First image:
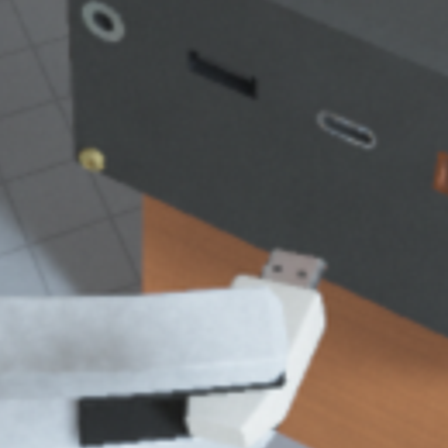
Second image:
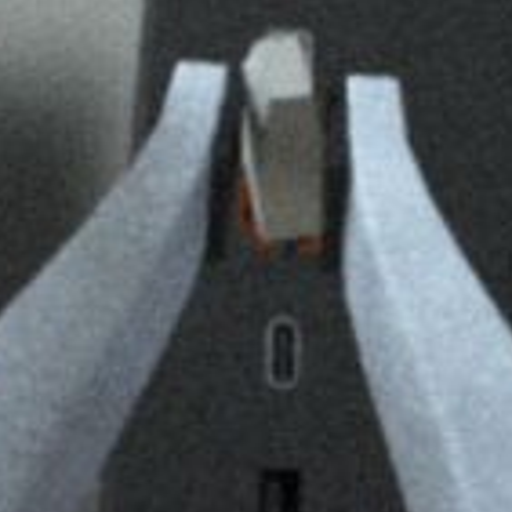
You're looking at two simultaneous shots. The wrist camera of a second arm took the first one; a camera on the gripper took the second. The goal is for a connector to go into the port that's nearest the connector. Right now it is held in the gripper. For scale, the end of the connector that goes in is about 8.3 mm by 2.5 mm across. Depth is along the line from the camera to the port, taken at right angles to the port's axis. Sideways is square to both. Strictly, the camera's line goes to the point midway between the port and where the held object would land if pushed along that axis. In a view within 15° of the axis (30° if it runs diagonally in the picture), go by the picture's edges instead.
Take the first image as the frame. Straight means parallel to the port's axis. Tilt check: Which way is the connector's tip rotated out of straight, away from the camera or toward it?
The tip is rotated 3° away from the camera.
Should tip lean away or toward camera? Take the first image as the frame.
toward
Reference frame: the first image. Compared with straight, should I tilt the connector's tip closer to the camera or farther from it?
Closer to the camera.
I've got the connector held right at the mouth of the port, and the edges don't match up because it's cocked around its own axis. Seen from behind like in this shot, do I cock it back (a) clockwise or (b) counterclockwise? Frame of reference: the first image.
a
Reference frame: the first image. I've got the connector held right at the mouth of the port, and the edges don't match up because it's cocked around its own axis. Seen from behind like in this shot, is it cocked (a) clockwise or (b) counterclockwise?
b
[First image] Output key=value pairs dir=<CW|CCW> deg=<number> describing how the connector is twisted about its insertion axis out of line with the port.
dir=CCW deg=11
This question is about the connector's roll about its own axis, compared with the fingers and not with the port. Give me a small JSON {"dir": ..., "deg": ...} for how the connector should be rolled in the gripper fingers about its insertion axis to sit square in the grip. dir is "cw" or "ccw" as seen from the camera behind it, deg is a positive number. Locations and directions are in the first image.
{"dir": "cw", "deg": 14}
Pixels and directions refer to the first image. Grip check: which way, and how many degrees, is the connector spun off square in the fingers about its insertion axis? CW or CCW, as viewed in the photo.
CCW 14°
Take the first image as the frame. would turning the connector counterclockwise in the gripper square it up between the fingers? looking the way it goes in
no
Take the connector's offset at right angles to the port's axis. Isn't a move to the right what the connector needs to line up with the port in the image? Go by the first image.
No
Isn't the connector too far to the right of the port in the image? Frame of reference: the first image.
Yes
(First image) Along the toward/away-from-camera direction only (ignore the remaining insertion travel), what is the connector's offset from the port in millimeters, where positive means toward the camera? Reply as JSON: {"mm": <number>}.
{"mm": 2.6}
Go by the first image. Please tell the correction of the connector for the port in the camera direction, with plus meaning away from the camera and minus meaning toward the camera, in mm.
+2.6 mm
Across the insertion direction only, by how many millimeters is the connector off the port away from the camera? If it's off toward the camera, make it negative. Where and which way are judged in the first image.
-2.6 mm
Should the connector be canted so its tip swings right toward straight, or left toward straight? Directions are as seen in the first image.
Right
